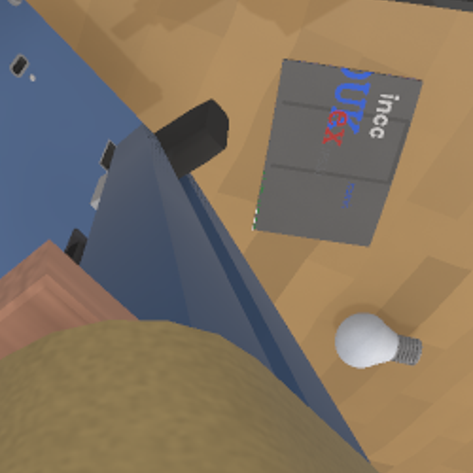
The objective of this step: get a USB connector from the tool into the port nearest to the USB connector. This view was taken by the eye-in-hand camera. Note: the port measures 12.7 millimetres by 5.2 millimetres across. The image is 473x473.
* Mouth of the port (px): (75,252)
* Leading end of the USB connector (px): (100,195)
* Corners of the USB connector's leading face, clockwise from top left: (99,177), (110,187), (100,215), (89,204)
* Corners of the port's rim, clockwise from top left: (75,229), (88,241), (75,275), (62,262)
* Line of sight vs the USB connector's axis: 56 deg
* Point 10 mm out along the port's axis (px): (101,238)
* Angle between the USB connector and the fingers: 70 deg
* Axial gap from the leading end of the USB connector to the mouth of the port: 9.7 mm
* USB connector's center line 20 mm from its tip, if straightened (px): (155,163)
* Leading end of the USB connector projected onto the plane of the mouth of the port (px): (75,209)

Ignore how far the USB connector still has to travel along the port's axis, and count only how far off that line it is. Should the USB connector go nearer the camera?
Yes

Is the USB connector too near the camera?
No

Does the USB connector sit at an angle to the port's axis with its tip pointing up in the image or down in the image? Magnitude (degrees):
1 deg down

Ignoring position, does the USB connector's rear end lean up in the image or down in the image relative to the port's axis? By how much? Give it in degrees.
1 deg up

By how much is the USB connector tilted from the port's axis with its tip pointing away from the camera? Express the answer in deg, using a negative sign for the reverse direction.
-2

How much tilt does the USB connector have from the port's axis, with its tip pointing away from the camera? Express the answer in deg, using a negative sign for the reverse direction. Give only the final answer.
-2
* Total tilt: 3 deg
